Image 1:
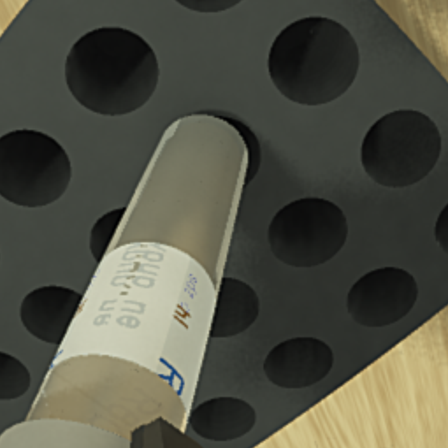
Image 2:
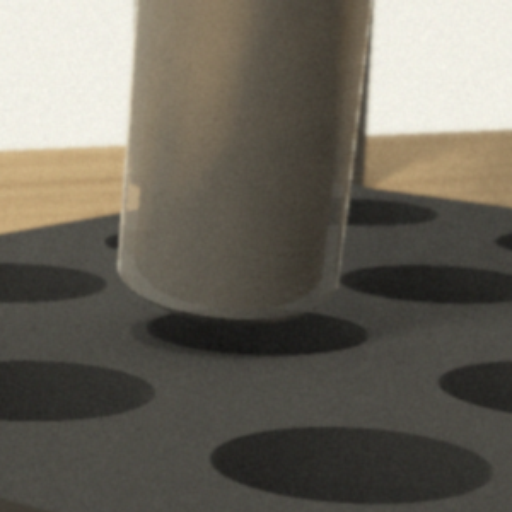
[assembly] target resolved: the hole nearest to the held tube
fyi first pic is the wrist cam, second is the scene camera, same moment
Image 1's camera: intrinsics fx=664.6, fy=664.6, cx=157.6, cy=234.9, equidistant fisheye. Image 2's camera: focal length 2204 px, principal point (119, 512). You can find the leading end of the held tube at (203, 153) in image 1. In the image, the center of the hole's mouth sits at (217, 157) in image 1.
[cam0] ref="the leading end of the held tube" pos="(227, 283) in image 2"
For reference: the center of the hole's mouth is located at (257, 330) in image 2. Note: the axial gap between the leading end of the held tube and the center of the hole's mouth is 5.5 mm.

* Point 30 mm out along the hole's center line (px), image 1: (226, 218)
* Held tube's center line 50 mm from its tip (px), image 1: (158, 280)
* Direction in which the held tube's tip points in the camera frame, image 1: [0.22, -0.55, 0.81]
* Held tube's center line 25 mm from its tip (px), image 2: (250, 31)
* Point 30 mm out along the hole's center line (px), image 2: (270, 23)
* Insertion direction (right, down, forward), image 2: [-0.02, 0.96, 0.30]
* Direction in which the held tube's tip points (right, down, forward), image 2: [-0.06, 0.87, 0.48]
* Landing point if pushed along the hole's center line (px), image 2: (225, 338)
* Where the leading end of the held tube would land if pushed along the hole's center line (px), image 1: (202, 144)
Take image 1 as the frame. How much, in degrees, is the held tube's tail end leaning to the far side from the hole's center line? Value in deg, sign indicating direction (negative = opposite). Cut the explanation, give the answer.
0
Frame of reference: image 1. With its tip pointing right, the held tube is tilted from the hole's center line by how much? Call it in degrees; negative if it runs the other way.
12
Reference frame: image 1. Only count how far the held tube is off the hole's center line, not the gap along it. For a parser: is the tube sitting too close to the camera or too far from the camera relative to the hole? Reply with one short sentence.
It is too close to the camera.
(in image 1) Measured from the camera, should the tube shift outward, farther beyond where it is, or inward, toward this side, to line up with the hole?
Outward
